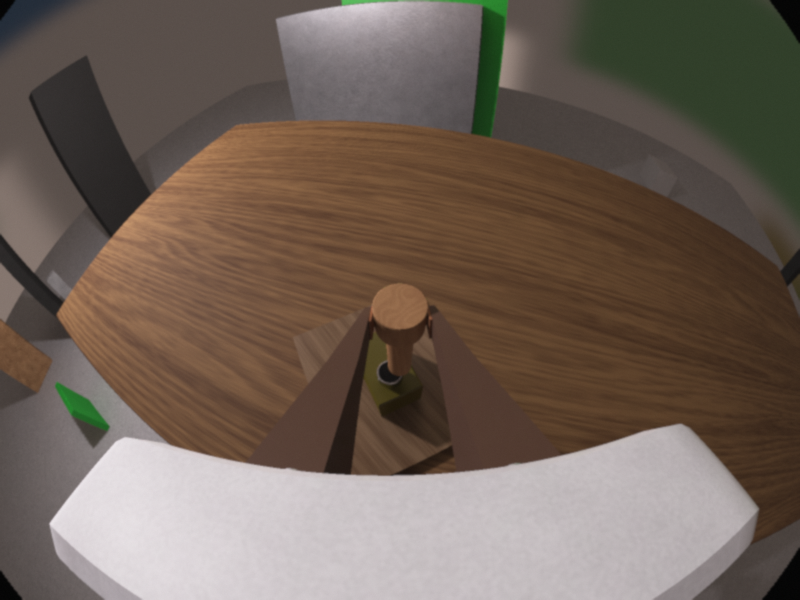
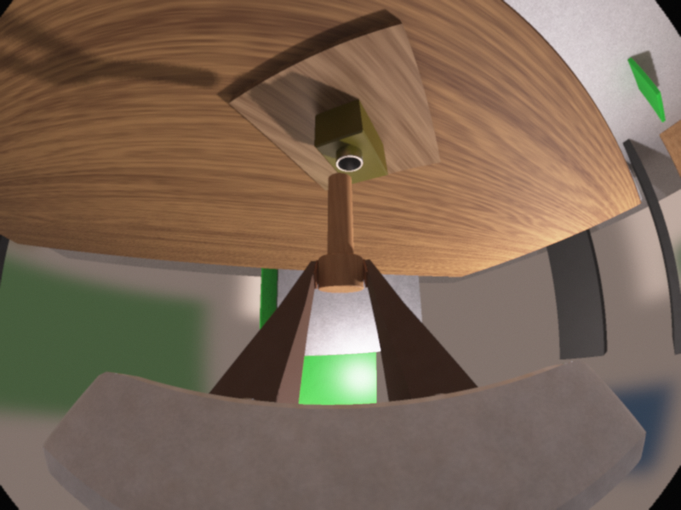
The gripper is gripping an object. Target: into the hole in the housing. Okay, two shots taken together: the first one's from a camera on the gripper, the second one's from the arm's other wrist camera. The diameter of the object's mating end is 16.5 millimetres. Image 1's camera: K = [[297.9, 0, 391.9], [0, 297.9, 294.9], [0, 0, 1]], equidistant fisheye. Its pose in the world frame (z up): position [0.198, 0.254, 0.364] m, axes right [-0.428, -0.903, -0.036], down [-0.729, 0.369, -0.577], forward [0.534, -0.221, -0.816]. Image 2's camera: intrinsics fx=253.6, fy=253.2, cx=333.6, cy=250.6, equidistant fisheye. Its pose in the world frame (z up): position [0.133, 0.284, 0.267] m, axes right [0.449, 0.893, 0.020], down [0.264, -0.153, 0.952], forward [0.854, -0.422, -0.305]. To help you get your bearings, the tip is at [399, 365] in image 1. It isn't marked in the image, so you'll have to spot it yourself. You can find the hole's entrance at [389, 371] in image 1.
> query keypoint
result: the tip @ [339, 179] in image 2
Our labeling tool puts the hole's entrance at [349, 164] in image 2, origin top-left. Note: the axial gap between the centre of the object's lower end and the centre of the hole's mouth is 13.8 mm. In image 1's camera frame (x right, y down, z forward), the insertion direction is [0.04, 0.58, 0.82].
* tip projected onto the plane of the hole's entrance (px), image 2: [339, 164]
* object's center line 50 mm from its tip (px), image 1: [400, 332]
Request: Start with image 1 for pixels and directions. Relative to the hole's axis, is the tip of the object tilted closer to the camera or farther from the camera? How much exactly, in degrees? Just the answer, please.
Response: farther, 0.1°
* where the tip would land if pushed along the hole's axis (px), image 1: [399, 371]
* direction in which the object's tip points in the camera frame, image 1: [0.02, 0.58, 0.82]
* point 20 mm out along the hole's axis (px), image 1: [388, 361]
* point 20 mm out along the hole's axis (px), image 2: [350, 186]
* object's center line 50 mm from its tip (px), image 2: [340, 245]
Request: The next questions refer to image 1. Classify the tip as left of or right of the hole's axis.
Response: right
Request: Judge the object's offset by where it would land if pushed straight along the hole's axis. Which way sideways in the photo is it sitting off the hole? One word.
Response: right
